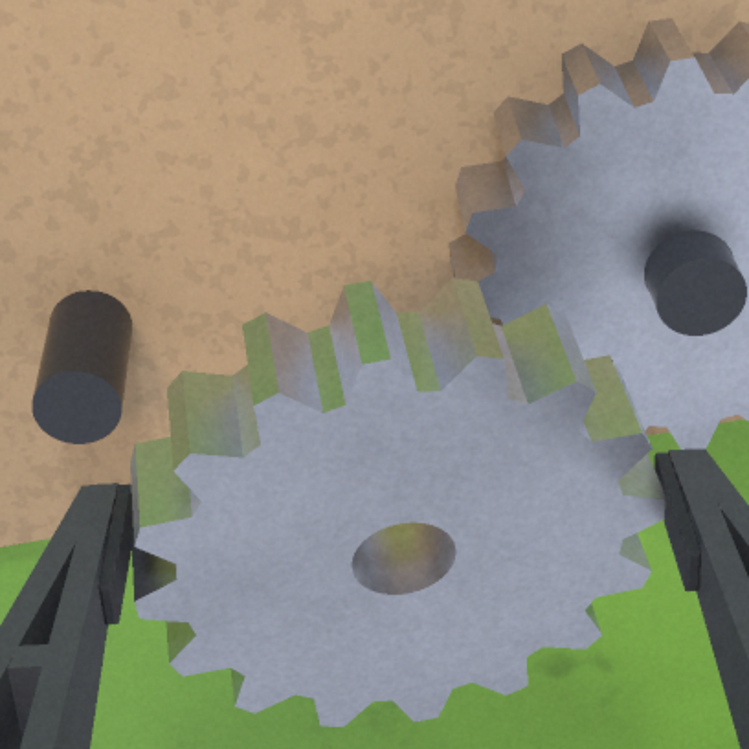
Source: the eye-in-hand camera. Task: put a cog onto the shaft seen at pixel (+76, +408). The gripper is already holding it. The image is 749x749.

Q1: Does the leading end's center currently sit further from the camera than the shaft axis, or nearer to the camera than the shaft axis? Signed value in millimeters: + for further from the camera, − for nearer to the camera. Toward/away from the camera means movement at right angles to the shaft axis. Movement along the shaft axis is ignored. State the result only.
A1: -5.6
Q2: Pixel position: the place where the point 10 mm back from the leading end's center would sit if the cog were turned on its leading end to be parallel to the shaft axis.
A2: (391, 538)
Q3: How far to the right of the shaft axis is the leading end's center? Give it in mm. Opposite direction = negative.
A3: +35.2
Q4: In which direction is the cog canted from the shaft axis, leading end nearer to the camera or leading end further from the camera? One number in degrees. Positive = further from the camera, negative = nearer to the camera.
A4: -7
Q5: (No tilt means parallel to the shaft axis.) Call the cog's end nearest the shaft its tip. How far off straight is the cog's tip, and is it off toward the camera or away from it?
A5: 7°, toward the camera
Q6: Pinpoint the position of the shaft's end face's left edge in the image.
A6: (31, 407)
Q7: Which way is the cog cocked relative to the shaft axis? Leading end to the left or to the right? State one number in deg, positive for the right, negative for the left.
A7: -6
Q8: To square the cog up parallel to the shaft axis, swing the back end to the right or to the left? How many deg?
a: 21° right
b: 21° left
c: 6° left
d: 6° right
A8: c
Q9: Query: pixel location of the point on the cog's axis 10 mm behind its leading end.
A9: (401, 547)
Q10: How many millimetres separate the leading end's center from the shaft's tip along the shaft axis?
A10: 18.8 mm
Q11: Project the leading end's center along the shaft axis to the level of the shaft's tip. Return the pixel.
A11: (374, 377)
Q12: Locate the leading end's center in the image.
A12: (385, 477)
